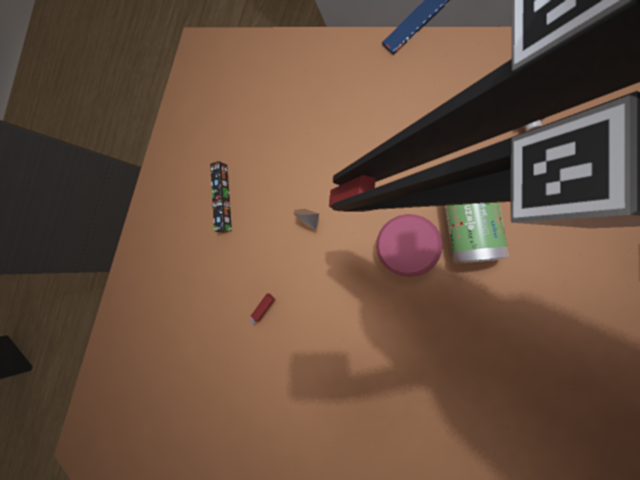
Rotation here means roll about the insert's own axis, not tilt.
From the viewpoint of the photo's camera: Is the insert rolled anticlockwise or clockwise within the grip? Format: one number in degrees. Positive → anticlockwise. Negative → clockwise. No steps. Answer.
-5.1
